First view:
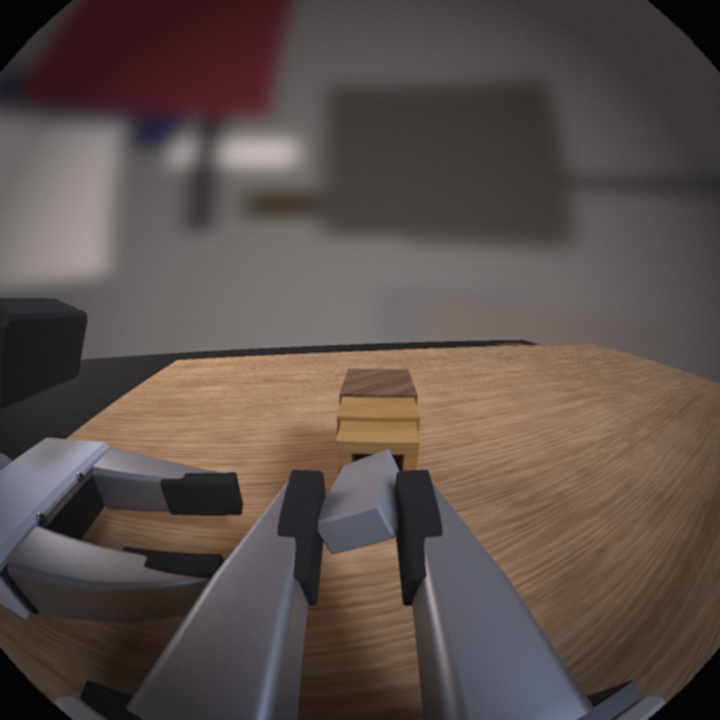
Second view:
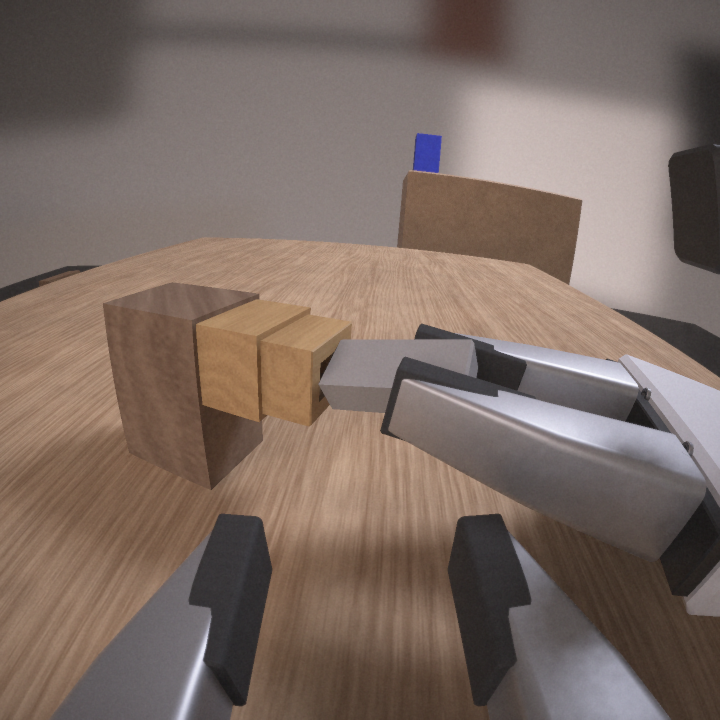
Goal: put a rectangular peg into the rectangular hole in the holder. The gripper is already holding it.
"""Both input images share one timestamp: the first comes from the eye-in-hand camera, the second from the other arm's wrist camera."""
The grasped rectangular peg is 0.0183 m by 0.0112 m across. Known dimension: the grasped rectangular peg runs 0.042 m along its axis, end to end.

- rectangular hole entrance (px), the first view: (377, 467)
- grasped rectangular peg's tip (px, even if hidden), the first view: (372, 469)
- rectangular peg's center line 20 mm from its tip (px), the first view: (365, 493)
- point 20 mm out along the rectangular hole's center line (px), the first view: (376, 502)
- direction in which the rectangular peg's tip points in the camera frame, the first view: [0.15, -0.02, 0.99]
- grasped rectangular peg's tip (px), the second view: (334, 373)
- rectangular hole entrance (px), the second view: (332, 371)
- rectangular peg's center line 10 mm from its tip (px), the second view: (364, 374)
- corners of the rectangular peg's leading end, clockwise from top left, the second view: (338, 343), (348, 364), (330, 405), (318, 384)
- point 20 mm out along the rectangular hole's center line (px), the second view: (395, 384)
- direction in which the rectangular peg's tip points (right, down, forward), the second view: [-0.90, -0.02, 0.44]
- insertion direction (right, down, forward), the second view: [-0.94, -0.19, 0.28]
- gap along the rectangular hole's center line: 1.3 mm
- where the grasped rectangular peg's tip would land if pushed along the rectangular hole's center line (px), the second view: (330, 373)
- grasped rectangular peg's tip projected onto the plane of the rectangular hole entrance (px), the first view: (372, 467)

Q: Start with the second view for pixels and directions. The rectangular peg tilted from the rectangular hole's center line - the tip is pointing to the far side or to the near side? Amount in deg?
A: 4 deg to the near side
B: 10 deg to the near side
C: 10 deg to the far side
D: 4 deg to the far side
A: C

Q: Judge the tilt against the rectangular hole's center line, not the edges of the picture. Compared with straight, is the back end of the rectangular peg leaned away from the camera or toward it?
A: Toward the camera

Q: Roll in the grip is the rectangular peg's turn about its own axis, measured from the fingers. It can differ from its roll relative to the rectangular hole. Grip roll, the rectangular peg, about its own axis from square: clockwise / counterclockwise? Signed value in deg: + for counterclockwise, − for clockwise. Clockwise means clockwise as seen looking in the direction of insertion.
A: 25

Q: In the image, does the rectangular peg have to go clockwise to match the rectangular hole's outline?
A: Yes.

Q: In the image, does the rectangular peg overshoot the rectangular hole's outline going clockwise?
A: No.

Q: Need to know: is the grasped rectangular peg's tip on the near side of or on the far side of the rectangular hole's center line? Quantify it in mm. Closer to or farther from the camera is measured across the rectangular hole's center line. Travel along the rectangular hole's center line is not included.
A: 1.8 mm to the near side

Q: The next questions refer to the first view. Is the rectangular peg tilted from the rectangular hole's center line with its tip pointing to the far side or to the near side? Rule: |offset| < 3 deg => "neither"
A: far side

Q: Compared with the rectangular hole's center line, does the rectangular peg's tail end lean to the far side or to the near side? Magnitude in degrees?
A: 13 deg to the near side
